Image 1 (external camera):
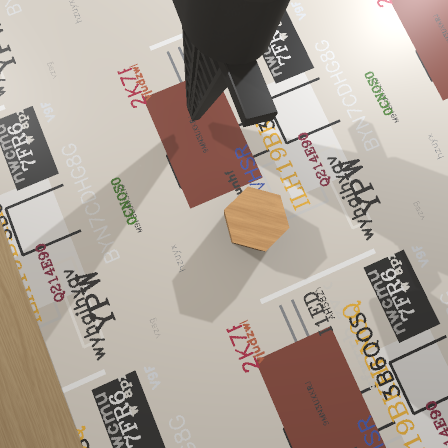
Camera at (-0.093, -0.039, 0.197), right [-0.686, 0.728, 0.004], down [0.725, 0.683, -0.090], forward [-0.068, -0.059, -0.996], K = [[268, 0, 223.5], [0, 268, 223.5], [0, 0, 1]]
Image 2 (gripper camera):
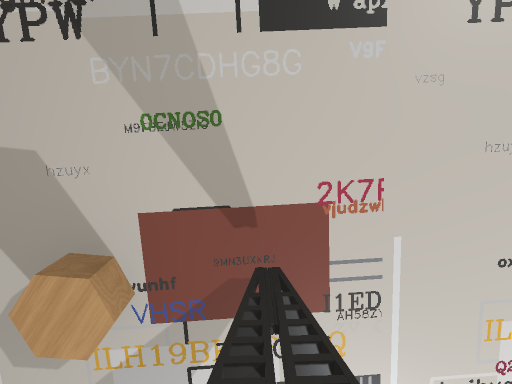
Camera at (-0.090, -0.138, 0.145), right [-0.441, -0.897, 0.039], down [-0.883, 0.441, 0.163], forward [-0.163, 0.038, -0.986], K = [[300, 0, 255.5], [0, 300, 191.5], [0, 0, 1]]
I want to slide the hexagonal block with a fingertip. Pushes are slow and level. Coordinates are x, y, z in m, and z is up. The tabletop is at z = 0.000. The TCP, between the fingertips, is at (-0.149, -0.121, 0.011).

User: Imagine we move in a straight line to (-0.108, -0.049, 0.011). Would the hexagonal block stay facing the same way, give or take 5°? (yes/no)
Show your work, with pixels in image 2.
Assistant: The push goes from (267, 271) to (87, 264).
In image 2, it goes mostly left.
The center of mass is at (77, 303).
The push's line passes above the center of mass.
Pushing left, above the center of mass, turns it counterclockwise.
Answer: no

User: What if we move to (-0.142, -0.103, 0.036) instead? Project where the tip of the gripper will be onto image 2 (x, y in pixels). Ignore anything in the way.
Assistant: (223, 305)

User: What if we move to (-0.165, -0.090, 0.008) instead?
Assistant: (225, 324)
